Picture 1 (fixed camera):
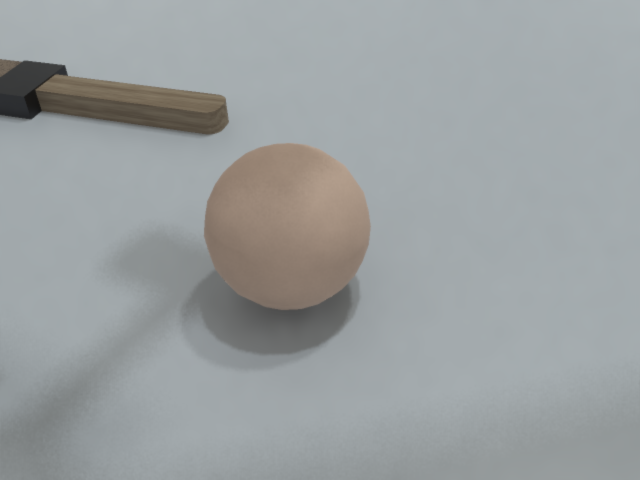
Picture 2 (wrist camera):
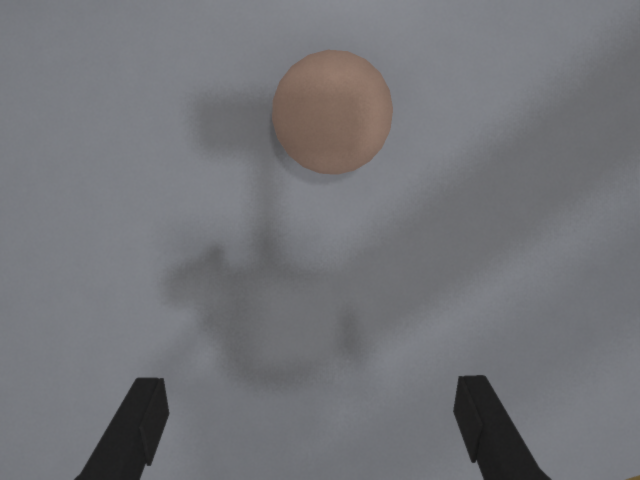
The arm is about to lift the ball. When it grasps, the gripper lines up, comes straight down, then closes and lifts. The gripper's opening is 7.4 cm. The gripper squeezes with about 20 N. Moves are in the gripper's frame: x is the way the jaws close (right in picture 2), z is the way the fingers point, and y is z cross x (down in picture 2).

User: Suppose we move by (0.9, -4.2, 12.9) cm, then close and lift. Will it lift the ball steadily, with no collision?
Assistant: Yes.
